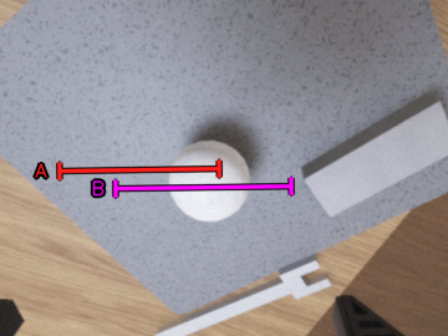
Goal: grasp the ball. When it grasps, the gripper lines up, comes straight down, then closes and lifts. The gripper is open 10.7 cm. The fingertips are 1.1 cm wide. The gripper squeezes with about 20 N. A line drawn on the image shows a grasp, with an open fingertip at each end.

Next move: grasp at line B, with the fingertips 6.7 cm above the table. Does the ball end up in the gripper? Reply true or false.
false
